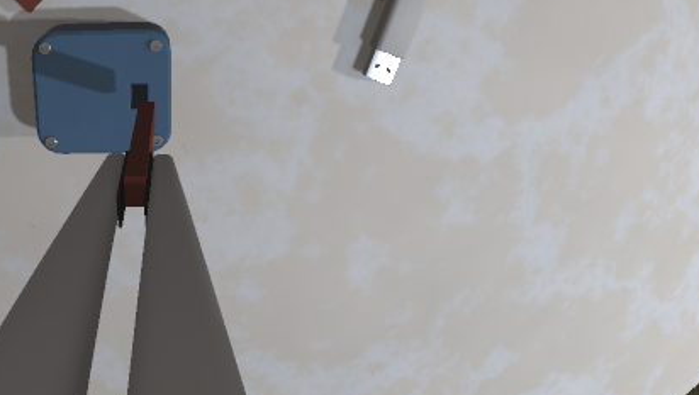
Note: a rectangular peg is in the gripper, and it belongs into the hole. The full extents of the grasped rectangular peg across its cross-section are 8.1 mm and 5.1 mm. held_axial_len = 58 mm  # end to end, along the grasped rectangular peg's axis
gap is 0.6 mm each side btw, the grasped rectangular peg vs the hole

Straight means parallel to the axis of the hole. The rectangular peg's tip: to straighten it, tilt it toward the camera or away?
Away, by 2°.
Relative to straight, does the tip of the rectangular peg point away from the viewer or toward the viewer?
toward
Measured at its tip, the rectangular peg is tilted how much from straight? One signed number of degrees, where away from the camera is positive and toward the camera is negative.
-2°
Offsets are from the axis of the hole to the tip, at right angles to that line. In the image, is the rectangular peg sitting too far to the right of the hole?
Yes
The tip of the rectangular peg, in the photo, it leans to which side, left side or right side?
right
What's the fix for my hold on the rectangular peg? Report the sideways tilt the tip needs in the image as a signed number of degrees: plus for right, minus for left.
-2°
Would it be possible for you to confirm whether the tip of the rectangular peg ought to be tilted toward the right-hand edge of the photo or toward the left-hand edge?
It ought to be tilted toward the left-hand edge.
